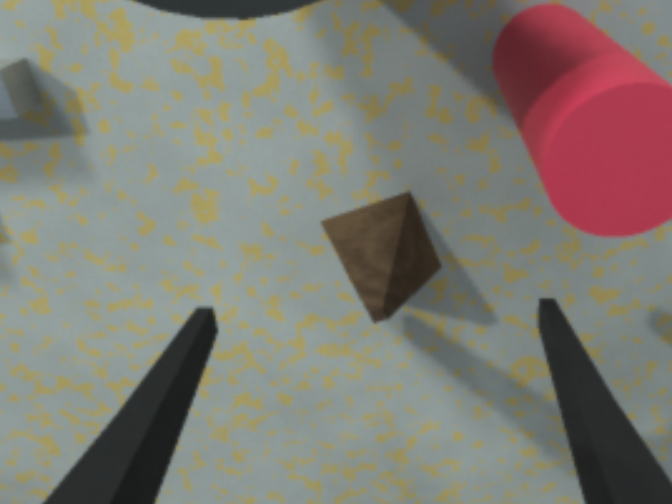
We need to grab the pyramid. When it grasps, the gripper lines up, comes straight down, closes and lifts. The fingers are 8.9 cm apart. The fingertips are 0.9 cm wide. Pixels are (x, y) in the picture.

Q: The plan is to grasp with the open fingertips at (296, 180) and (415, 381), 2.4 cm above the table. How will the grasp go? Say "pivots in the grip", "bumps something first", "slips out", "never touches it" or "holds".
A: holds
